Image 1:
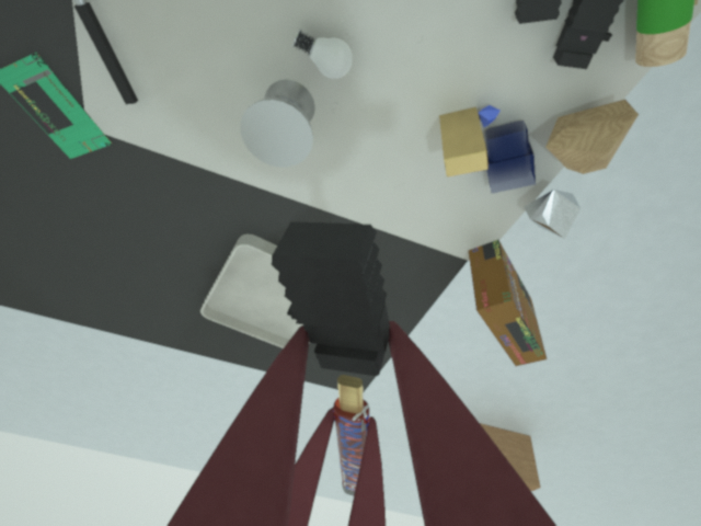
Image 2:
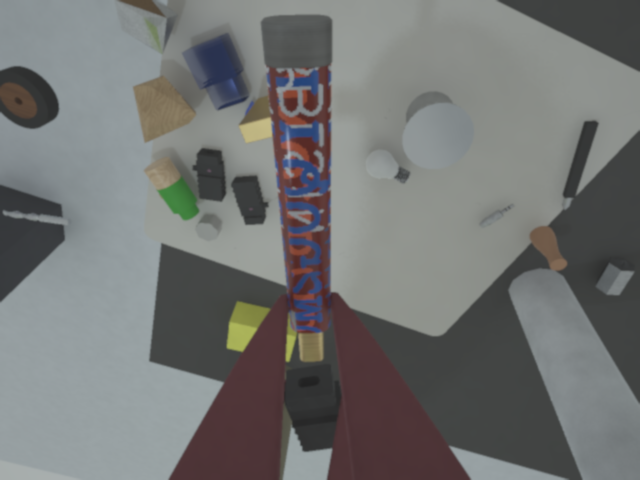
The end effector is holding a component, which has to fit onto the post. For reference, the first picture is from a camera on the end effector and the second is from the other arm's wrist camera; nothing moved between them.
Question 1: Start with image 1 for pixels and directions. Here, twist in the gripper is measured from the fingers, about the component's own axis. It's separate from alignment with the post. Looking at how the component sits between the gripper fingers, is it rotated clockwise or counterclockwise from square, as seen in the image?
Clockwise
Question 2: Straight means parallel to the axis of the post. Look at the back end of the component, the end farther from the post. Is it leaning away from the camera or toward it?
Away
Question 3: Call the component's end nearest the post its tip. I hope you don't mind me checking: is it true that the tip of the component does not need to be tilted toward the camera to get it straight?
Yes
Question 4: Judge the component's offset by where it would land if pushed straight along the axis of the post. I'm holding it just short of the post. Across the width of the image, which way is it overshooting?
To the right.
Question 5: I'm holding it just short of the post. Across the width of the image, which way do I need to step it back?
To the left.
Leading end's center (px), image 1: [354, 352]
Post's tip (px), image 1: [350, 381]
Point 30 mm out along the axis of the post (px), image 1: [347, 335]
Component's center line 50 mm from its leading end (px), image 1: [323, 245]
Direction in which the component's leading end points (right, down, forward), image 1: [0.17, 0.72, 0.68]
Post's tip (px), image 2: [311, 356]
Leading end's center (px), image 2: [308, 381]
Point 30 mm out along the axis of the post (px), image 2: [313, 395]
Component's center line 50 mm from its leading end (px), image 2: [326, 433]
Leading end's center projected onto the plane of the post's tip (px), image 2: [307, 355]
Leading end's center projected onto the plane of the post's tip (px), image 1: [355, 381]
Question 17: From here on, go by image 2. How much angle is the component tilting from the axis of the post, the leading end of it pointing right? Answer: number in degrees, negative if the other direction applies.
-9
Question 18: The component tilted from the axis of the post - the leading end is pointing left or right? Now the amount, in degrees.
Left, 9°
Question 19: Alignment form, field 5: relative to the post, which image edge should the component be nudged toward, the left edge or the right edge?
Right edge
